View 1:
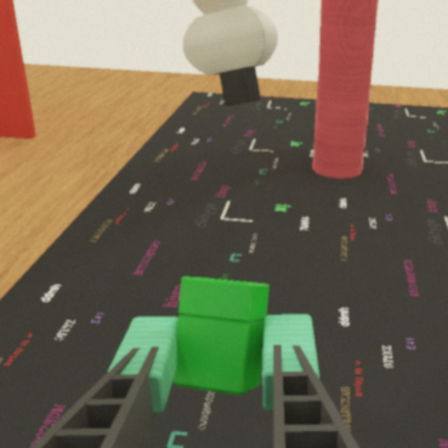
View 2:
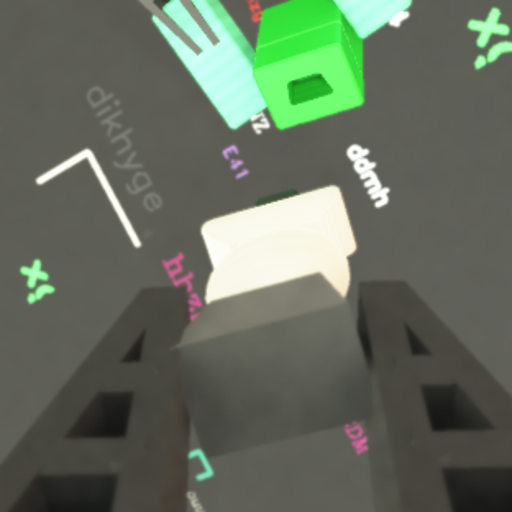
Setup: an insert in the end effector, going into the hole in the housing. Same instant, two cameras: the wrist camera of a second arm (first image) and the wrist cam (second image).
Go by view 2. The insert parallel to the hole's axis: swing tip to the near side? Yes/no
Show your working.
If it were straight, the insert would be seen about 39° from end-on
It's seen about 18° from end-on
Its tail end leans 39 - 18 = 21° to the near side, so its tip points to the far side
Final answer: yes

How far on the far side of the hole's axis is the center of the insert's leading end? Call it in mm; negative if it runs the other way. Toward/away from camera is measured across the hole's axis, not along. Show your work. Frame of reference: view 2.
View 2: tip at [279, 207], hole at [307, 88]
View 1: tip at [241, 103], hole at [226, 280]
Let g be the gap along the axis, d the offset away from view 2's camera, and s the offset to the right in view 2
s ≈ -2.8 mm
In view 2 it looks 17.1 mm out along the axis: 0.52 g + 0.85 d + 0.01 s = 17.1
In view 1 it looks 38.0 mm out along the axis: 1.0 g + 0.01 d + 0.01 s = 38.0
Solving: g = 38.1 mm, d = -3.1 mm
Final answer: -3.1

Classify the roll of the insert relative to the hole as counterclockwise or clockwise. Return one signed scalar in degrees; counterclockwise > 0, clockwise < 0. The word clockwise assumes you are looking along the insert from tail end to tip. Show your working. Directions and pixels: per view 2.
Across its tip, its midline runs from [253, 215] to [305, 200]
Matched to the hole, that would run from [254, 217] to [305, 198]
So it's rolled about 4° clockwise
Final answer: -4

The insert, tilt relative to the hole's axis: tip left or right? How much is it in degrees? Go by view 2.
left, 2°

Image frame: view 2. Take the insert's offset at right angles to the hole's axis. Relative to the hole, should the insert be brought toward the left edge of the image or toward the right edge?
It should be brought toward the right edge.

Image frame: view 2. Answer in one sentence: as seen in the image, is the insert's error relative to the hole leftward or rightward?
Its error is leftward.

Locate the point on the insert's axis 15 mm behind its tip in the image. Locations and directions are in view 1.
[228, 28]

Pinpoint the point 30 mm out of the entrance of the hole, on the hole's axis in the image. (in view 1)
[238, 145]

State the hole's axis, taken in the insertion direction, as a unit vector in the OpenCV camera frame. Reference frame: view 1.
[-0.09, 0.99, 0.05]

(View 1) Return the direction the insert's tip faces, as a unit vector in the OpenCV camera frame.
[0.16, 0.94, 0.30]

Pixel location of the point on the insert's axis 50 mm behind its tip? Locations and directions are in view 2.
[274, 376]

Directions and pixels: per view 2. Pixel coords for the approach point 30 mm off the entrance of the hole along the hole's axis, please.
[300, 192]

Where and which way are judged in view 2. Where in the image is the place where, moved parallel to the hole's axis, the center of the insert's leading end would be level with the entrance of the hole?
[293, 72]

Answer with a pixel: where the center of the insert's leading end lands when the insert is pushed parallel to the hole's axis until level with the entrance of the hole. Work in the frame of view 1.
[225, 280]
